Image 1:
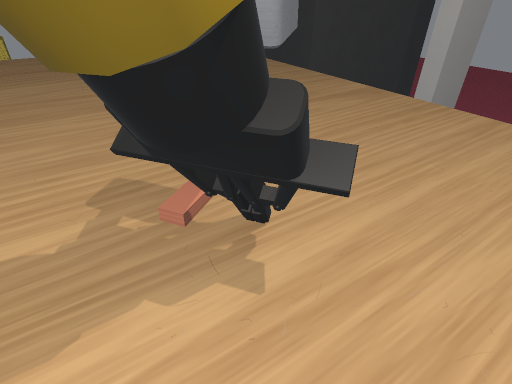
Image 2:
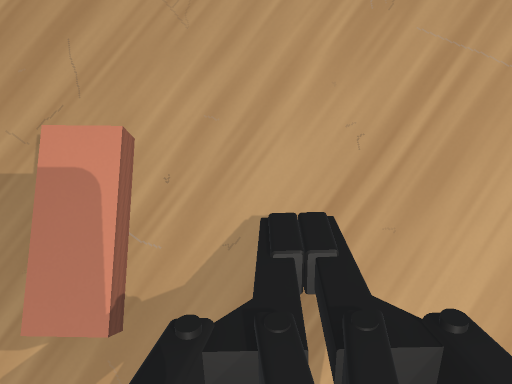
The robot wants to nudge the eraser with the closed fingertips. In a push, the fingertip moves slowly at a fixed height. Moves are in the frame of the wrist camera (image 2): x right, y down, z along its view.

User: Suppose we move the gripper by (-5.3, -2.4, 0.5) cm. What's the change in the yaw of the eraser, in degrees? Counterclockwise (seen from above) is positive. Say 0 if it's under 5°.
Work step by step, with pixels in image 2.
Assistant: The push goes from (297, 231) to (103, 144).
In image 2, it goes mostly left.
The center of mass is at (82, 228).
The push's line passes above the center of mass.
Pushing left, above the center of mass, turns it counterclockwise.
Answer: 30

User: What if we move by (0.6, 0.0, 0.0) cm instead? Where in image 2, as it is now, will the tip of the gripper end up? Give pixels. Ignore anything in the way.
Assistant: (320, 231)
